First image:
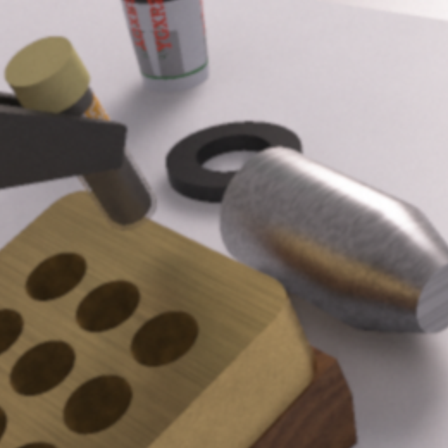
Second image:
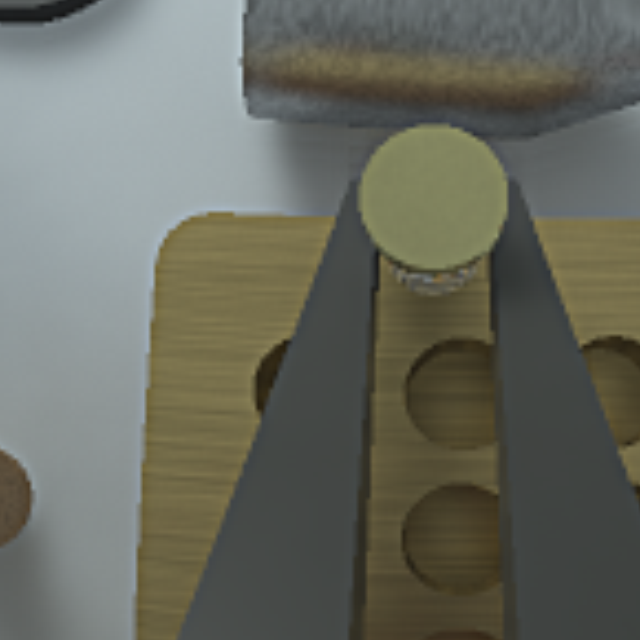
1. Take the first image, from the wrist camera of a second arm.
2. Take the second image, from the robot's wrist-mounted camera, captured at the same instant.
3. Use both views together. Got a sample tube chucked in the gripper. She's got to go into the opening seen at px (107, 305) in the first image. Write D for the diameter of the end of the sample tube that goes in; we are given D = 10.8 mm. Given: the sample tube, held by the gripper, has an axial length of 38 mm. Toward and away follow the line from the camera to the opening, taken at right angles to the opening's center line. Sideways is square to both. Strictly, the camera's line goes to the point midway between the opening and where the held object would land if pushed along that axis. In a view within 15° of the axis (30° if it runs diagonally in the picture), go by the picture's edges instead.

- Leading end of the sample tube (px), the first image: (133, 212)
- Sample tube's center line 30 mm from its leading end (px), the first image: (59, 94)
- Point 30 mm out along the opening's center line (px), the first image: (35, 193)
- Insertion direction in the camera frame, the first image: [0.27, 0.61, 0.75]
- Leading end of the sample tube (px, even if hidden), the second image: (433, 249)
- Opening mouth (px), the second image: (462, 393)
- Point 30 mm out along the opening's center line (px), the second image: (469, 374)
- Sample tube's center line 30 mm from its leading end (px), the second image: (433, 209)
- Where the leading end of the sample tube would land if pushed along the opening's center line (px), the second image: (433, 262)
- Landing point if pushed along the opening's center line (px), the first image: (153, 246)
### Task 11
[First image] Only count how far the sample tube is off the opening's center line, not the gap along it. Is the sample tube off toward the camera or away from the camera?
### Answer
away from the camera
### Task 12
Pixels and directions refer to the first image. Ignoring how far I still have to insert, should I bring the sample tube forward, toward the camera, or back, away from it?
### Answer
I should bring it forward.
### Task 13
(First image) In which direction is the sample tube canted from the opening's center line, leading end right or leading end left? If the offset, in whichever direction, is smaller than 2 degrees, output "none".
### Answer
Right
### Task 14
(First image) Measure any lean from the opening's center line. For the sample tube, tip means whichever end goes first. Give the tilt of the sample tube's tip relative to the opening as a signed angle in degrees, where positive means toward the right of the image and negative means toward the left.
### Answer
+2°
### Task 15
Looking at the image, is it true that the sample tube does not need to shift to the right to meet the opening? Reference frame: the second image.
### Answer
No
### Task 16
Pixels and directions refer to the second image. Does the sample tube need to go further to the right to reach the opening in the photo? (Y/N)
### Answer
Y
